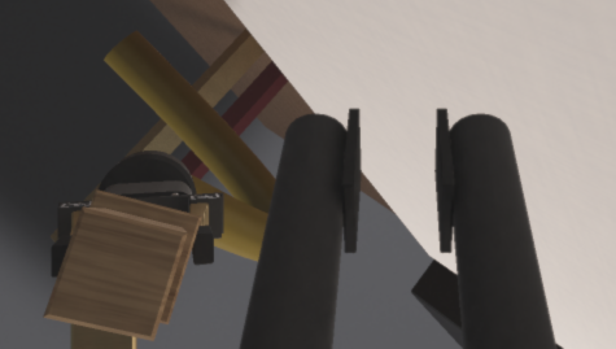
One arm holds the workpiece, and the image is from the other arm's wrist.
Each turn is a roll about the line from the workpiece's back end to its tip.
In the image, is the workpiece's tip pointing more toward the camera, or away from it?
Toward
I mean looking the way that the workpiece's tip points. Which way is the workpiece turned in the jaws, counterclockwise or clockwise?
Counterclockwise
